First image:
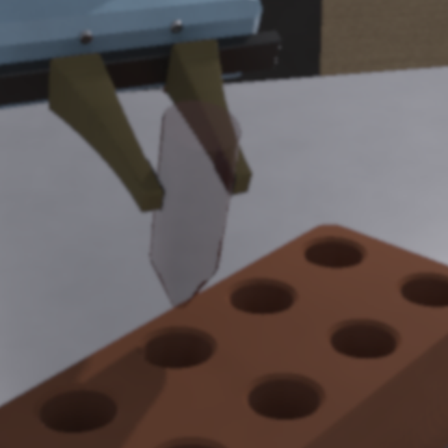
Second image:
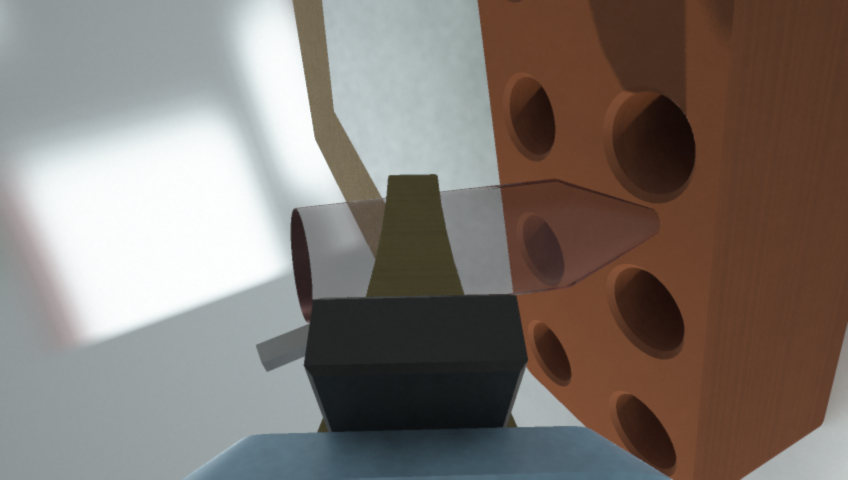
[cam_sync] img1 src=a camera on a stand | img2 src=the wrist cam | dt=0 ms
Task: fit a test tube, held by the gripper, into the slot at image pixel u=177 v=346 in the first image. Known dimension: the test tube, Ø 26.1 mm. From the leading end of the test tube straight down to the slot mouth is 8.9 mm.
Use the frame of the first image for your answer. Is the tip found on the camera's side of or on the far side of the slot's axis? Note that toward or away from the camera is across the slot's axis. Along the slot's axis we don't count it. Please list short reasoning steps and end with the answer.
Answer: The first image: tip at (178, 302), slot at (177, 346)
The second image: tip at (652, 221), slot at (644, 146)
Let g be the gap along the axis, d the offset away from the first image's camera, and s the offset to the right in the first image
s ≈ 1.4 mm
In the first image it looks 17.3 mm out along the axis: 0.85 g + 0.53 d = 17.3
In the second image it looks 17.8 mm across the axis (down is positive): 0.95 d + 0.3 s = 17.8
Solving: g = 8.9 mm, d = 18.3 mm
So: far side
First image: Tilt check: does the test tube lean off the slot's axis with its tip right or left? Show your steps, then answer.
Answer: Tip at (178, 302)
50 mm back along its center line: (191, 203)
If it were straight, that would be at (172, 181)
The difference has a component of 17.7 px right
At about 2.83 px/mm, that's 17.7 / 2.83 = 6.3 mm
Its tail end leans asin(6.3 / 50) = 7° that way, so its tip points left
So: left
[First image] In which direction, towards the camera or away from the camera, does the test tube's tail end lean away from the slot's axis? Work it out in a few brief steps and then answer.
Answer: If it were straight, the test tube would be seen about 60° from end-on
It's seen about 44° from end-on
Its tail end leans 60 - 44 = 16° towards the camera, so its tip points away from the camera
So: towards
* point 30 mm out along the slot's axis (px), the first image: (173, 277)
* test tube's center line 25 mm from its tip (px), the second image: (552, 234)
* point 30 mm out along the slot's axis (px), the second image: (547, 181)
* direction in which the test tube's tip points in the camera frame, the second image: [0.99, -0.12, 0.09]
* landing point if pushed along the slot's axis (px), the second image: (680, 210)
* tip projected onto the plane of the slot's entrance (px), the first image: (179, 322)
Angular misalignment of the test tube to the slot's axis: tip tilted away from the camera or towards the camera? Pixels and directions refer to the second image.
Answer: towards
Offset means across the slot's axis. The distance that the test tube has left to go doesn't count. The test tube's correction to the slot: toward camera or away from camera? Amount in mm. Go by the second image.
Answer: Away from camera, 2.5 mm.
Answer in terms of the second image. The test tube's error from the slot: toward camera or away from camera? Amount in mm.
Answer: Toward camera, 2.5 mm.
